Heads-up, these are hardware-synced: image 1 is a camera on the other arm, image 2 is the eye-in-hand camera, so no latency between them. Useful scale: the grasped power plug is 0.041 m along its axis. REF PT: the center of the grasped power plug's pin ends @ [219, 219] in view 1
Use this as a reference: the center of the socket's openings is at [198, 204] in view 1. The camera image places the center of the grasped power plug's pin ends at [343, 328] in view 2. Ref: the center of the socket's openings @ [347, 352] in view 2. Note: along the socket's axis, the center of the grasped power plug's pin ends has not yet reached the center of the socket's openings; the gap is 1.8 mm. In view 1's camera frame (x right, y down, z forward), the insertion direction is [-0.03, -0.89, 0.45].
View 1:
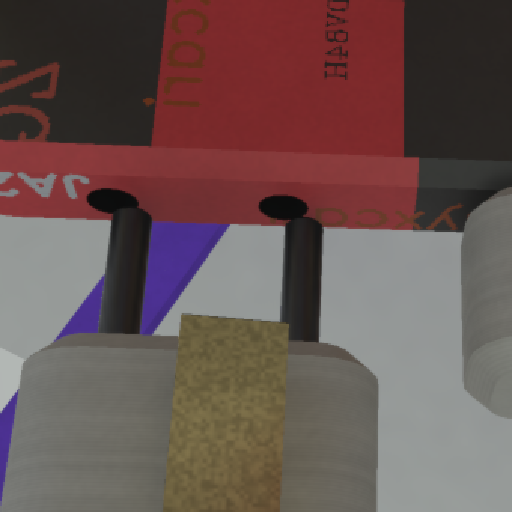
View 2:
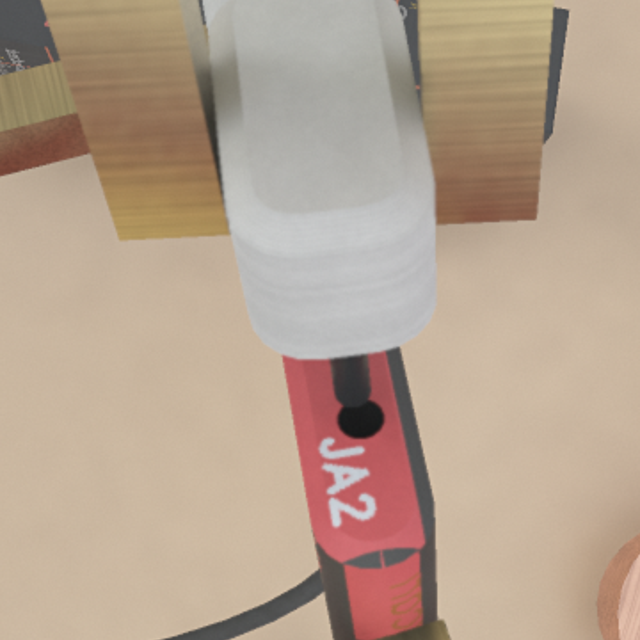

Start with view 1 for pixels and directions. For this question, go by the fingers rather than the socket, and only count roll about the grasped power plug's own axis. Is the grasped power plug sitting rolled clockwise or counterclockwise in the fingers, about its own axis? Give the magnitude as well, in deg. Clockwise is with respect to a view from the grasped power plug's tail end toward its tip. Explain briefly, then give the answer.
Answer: Across its tip, its midline runs from [113, 213] to [322, 225]
Square in the fingers, that would run from [113, 207] to [321, 230]
So it's rolled about 6° counterclockwise
Answer: 6° counterclockwise
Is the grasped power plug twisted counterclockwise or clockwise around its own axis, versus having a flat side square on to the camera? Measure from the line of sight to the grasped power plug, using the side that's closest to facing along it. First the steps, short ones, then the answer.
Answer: Across its tip, its midline runs from [113, 213] to [322, 225]
Square to the camera, that would run from [113, 209] to [322, 228]
So it's rolled about 4° counterclockwise
Answer: counterclockwise
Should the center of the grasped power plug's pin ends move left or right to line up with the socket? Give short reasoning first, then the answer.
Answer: Tip at [219, 219], socket at [198, 204]
Gap along the axis ≈ 1.8 mm
Pushed straight in, it lands at [220, 205]
Its miss has a component of 22.0 px right
Scale that way ≈ 9.03 px/mm
Offset = 22.0 / 9.03 = 2.4 mm
Answer: left
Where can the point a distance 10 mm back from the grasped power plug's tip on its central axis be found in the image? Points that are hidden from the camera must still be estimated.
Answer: [213, 298]
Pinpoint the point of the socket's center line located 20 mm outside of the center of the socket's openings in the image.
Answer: [184, 366]
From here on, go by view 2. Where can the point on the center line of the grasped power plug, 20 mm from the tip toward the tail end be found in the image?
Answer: [331, 223]
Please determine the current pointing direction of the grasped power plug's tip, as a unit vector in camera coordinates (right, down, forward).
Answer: [0.03, 0.49, 0.87]
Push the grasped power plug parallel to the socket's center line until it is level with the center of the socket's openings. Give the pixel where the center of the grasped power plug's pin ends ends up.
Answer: [344, 336]
